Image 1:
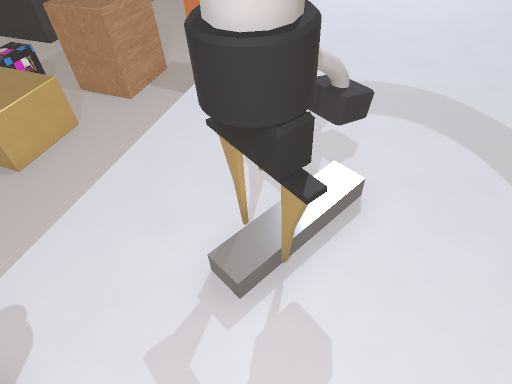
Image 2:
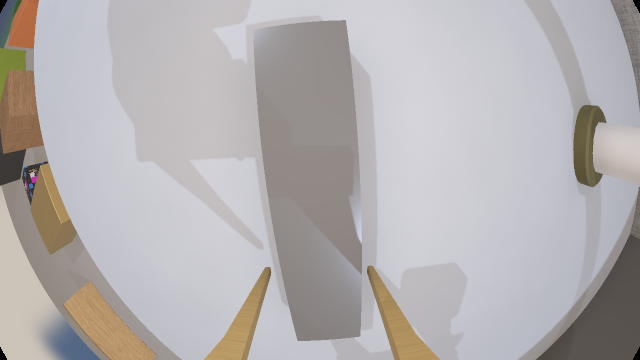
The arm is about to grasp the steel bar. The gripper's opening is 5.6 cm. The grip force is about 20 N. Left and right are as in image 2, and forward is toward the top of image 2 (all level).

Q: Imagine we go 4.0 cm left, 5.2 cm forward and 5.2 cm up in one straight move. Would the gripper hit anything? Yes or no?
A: Yes
